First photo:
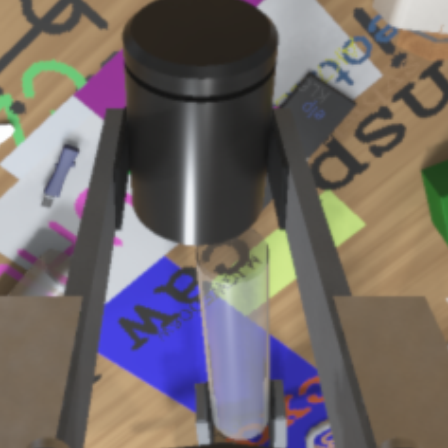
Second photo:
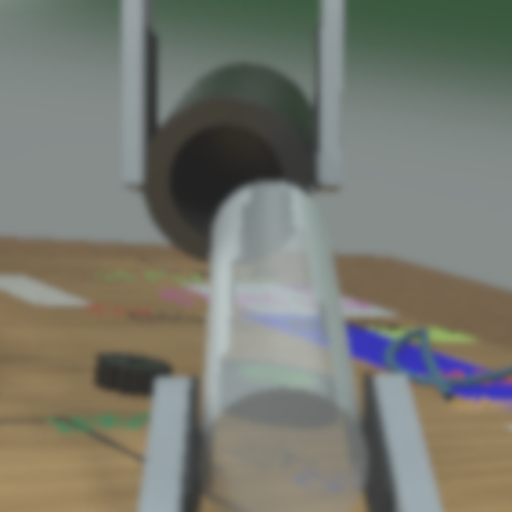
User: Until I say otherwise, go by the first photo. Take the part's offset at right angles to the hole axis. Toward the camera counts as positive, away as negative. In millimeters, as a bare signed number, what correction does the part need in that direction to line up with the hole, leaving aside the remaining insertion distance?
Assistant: 5
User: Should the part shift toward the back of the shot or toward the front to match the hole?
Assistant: Toward the front
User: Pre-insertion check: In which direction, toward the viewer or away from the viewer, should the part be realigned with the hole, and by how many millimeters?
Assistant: Toward the viewer, 5 mm
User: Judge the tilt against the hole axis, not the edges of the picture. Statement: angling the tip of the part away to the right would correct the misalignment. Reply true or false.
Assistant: true
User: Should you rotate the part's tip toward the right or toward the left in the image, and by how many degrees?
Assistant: Toward the right, 4°
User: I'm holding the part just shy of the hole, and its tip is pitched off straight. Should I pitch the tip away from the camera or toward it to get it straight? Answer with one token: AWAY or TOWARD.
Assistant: AWAY
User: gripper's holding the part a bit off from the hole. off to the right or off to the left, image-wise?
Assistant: to the right
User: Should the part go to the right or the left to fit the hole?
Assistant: It should go to the left.
